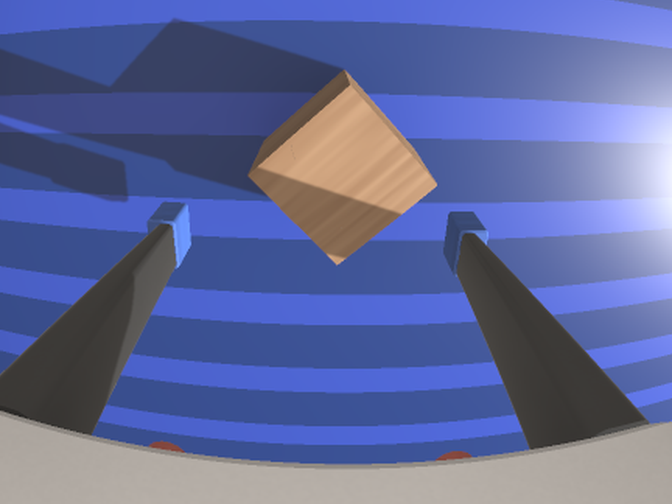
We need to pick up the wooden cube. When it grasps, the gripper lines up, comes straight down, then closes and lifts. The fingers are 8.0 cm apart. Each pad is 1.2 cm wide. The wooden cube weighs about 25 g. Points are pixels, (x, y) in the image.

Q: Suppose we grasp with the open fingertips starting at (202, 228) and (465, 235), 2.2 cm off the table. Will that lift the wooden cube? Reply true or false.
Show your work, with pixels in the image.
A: Way in: clear.
The fingers overlap it by 1.3 cm from their tips.
They meet a corner or a slope.
That's too steep for friction to hold.
Answer: false
